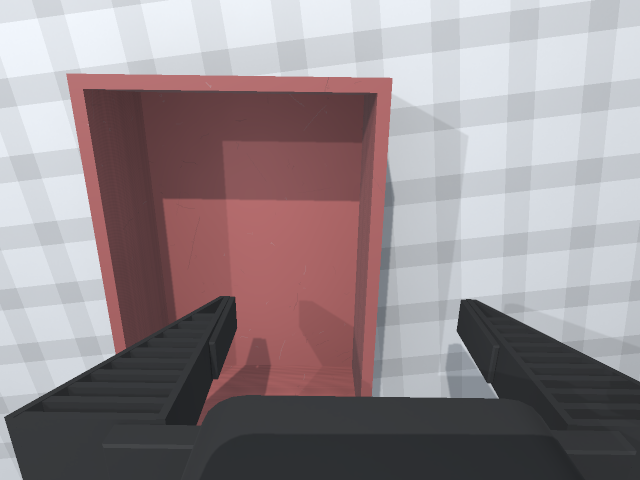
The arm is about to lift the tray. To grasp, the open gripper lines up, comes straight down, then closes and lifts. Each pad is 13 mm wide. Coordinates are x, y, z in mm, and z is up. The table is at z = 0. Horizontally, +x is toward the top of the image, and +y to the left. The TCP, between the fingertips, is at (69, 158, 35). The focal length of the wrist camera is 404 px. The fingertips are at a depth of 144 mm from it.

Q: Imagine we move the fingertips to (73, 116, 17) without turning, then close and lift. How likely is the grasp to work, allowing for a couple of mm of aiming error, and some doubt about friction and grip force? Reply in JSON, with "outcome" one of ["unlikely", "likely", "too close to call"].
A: {"outcome": "likely"}

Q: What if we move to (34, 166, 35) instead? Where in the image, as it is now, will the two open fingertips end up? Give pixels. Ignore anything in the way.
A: (222, 394) and (428, 397)

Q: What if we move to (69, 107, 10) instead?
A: (372, 282) and (563, 285)
